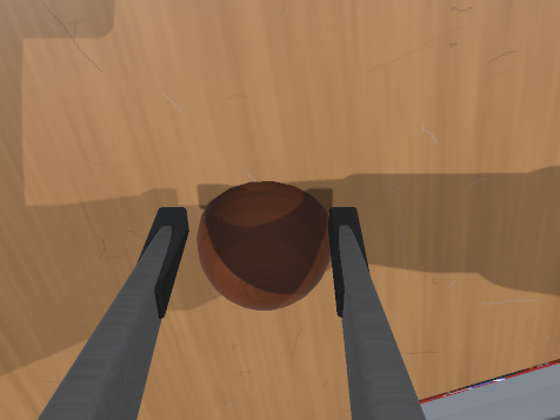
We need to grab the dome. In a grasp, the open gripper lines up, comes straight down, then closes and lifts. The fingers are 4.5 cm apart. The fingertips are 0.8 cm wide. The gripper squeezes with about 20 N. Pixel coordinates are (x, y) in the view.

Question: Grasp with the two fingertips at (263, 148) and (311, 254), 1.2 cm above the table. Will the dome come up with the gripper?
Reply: No.
